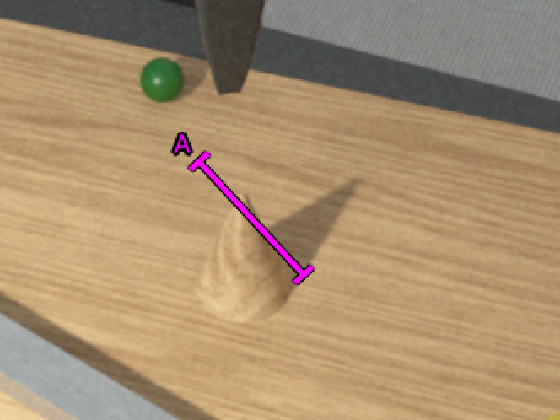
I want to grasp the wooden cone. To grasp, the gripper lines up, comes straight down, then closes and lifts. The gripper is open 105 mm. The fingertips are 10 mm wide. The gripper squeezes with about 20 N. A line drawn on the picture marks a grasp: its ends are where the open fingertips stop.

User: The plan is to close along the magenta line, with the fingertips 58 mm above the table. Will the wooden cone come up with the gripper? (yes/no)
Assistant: yes
